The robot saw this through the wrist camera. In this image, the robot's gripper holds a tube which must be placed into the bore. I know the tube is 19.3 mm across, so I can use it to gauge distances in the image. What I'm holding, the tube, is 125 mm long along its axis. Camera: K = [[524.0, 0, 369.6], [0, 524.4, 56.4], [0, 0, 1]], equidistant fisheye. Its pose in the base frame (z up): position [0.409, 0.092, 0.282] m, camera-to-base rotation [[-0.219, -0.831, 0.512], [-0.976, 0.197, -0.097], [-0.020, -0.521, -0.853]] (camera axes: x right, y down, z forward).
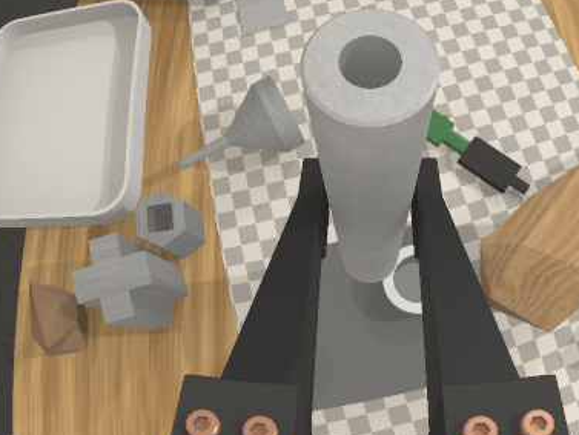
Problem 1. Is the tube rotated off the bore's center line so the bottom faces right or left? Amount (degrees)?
Left, 1°
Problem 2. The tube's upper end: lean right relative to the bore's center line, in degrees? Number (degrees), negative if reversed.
1
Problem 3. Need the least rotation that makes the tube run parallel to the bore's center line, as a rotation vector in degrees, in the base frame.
[-2, -2, 0]
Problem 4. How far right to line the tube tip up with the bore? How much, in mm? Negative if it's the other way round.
18.3
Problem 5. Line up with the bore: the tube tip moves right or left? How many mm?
Right, 18.3 mm
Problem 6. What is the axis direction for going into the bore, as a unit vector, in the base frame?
[0.00, 0.00, -1.00]
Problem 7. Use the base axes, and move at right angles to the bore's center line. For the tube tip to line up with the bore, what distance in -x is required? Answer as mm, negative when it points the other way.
9.7
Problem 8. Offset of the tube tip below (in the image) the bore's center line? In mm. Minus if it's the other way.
-5.8
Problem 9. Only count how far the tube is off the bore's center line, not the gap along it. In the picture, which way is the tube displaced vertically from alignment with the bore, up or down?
Up
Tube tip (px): x=370, y=256
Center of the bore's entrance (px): x=418, y=278
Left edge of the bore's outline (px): x=393, y=279
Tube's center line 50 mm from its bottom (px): x=370, y=217
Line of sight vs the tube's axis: 12°
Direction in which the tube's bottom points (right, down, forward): [0.00, 0.56, 0.83]
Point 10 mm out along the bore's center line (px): x=420, y=275
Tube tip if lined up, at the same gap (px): x=422, y=271
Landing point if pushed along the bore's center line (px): x=371, y=264
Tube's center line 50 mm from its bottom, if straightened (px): x=366, y=225
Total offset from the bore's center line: 19.2 mm
